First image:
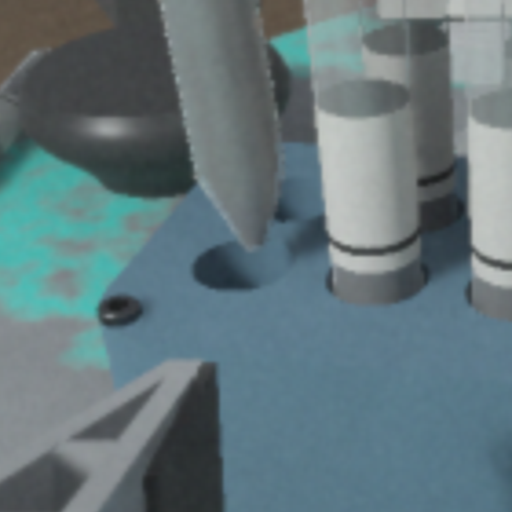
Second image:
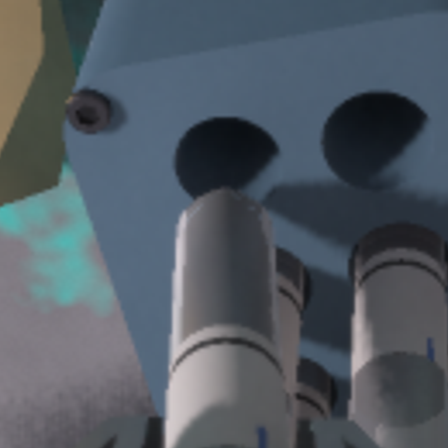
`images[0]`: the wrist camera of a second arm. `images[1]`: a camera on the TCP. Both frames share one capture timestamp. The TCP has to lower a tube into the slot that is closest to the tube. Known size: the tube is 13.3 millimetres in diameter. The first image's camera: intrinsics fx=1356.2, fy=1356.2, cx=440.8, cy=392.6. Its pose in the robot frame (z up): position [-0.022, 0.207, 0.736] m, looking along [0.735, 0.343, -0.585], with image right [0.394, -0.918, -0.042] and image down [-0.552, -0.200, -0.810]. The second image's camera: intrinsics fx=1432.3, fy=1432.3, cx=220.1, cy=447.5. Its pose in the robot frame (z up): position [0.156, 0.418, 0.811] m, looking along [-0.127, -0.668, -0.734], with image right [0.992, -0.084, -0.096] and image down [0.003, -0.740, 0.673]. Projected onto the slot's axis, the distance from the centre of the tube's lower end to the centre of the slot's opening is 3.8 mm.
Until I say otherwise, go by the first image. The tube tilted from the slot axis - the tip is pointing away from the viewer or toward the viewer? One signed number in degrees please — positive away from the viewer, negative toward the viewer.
-9.2

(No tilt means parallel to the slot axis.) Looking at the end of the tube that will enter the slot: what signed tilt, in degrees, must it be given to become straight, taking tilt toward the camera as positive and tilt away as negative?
-9.2°

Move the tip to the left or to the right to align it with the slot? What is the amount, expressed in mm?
2.3 mm left

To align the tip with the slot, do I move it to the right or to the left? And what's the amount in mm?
2.3 mm left

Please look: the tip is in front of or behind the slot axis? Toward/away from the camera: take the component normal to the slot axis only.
In front

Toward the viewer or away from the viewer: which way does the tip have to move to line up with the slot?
Away

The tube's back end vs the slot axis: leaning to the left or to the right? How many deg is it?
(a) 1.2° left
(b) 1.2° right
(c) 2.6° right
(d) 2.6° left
d
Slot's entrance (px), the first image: [243, 264]
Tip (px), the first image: [256, 247]
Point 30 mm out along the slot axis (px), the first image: [215, 80]
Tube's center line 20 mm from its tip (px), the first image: [231, 118]
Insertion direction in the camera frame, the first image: [0.04, 0.81, 0.59]
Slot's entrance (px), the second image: [228, 165]
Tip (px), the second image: [225, 198]
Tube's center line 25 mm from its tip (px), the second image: [225, 280]
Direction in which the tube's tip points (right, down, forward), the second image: [0.00, -0.57, 0.82]
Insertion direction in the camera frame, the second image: [0.10, -0.67, 0.73]
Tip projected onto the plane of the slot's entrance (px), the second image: [227, 184]
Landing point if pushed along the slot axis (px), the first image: [259, 269]

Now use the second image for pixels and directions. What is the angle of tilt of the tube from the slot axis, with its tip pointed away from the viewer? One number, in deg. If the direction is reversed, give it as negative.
8.5

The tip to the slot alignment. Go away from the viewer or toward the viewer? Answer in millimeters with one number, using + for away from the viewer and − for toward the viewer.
-3.1

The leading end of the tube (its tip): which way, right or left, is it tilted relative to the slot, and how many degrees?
Left, 4.3°
